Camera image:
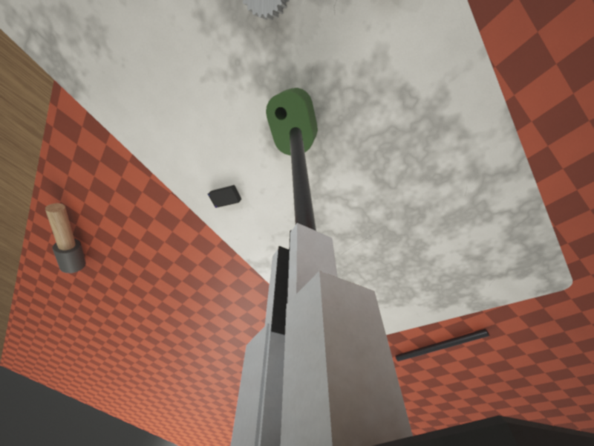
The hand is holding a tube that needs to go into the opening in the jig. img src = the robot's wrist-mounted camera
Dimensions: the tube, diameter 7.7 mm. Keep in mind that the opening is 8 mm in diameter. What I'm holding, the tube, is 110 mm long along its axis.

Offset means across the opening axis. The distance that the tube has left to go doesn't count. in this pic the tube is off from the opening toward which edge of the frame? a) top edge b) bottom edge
b

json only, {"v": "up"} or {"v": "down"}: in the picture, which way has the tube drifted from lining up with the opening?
{"v": "down"}

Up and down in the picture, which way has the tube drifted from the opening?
Down

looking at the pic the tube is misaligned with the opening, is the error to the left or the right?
to the right

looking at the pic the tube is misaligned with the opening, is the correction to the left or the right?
to the left

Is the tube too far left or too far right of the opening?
right

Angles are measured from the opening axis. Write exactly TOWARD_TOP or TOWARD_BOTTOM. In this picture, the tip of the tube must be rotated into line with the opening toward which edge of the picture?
TOWARD_BOTTOM

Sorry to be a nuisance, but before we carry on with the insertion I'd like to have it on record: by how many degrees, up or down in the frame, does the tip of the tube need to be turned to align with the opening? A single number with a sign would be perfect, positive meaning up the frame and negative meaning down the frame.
-9°

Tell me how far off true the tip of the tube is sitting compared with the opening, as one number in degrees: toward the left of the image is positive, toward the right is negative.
14°

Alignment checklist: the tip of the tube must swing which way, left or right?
right

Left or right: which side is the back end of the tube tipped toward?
Right
